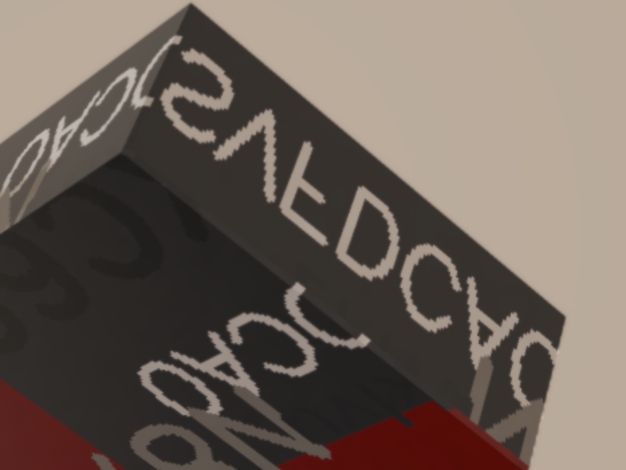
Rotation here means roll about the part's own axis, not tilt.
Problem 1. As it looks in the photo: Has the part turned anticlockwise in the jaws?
no

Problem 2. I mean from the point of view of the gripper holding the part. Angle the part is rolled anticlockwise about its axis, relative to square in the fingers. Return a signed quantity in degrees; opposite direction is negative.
22

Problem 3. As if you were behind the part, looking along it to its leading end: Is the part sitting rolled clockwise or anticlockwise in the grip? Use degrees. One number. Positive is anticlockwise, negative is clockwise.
22
